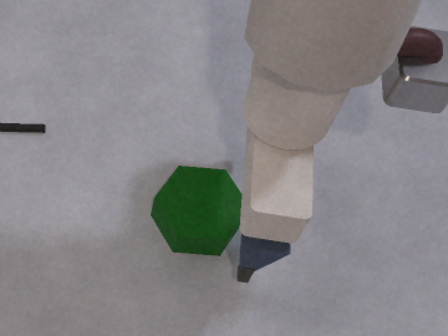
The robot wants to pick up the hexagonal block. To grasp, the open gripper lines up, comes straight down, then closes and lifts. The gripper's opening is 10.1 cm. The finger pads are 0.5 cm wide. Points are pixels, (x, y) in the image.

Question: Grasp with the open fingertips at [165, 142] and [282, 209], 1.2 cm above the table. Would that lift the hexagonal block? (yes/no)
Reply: no
